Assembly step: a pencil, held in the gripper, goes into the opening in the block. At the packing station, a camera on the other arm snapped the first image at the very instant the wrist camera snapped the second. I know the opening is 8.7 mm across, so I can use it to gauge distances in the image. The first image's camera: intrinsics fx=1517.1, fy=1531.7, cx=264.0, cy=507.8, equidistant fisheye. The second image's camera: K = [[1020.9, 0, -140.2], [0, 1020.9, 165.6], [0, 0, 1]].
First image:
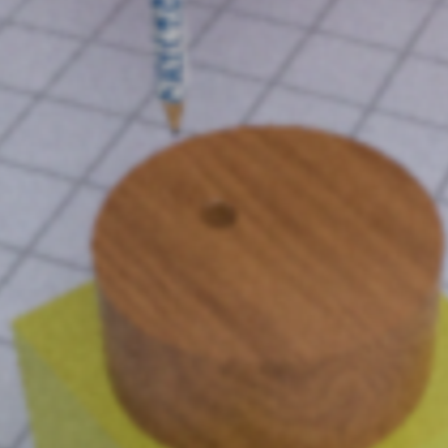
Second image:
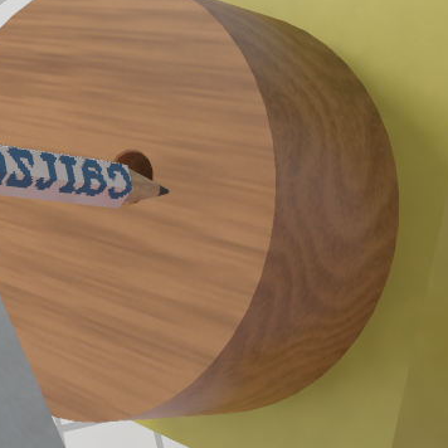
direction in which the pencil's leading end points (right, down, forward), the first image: [0.01, 0.62, 0.79]
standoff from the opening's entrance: 11.1 mm
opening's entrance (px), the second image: (130, 177)
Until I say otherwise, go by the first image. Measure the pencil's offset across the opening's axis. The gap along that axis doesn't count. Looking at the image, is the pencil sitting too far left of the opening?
Yes
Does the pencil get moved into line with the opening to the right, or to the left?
right
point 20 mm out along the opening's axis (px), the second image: (44, 165)
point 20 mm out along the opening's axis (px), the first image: (215, 142)
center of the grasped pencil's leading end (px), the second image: (167, 191)
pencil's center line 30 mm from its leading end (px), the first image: (168, 25)
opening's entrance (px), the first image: (218, 214)
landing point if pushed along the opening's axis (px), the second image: (213, 197)
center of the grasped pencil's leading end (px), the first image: (175, 137)
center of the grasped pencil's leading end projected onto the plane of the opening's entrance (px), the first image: (178, 175)
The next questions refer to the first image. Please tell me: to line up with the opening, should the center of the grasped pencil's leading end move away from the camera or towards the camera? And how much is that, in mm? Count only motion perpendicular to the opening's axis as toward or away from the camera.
towards, 14.1 mm
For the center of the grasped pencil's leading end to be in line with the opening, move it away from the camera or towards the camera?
towards
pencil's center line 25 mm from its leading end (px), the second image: (46, 175)
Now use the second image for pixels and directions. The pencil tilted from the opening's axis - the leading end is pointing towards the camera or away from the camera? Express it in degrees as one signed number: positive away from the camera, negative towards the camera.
0
